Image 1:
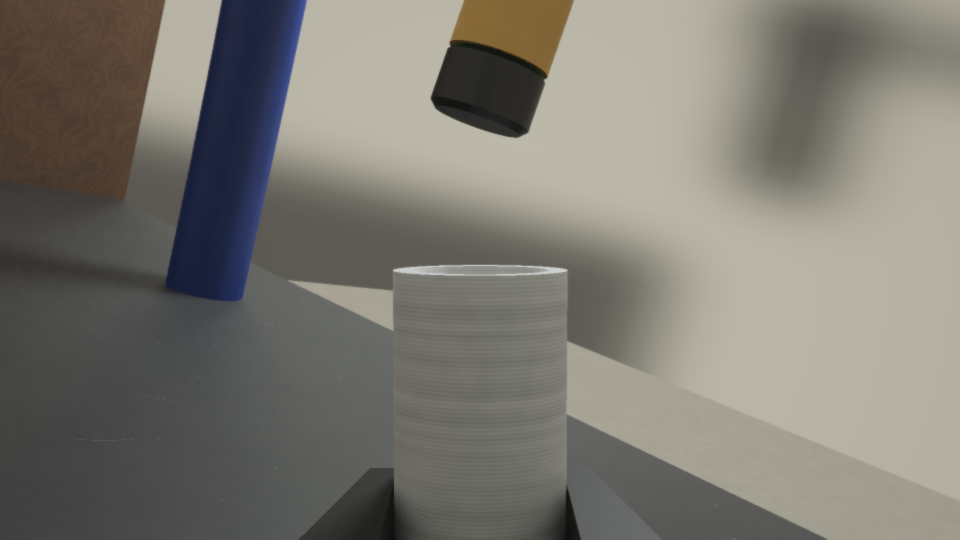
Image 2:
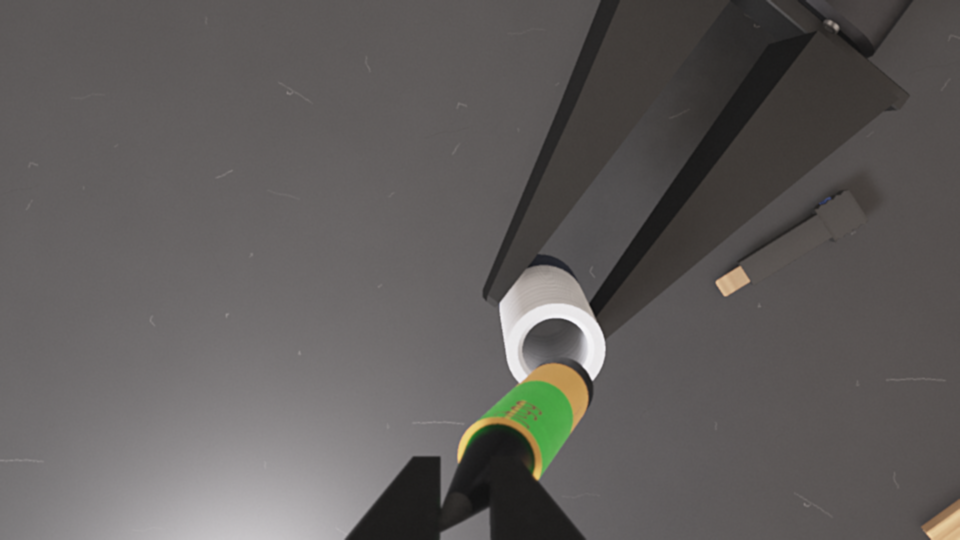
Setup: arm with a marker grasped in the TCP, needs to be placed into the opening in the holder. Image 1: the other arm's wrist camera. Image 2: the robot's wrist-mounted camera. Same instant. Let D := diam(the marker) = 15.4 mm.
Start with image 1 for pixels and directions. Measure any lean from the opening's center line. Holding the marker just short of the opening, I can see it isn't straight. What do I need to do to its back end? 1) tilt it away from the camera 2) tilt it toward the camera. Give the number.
2

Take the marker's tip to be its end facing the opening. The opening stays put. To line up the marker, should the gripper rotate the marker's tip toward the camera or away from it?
Rotate the tip 3.0° away from the camera.

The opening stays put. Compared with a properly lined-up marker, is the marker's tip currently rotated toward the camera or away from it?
The tip is rotated 3.0° toward the camera.

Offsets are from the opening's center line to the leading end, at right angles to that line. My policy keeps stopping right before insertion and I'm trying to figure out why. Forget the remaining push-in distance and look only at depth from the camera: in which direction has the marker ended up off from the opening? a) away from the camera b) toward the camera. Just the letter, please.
a

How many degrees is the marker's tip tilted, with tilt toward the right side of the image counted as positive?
-19.1°

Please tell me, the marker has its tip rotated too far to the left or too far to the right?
Too far to the left.

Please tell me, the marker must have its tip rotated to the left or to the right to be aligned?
To the right.
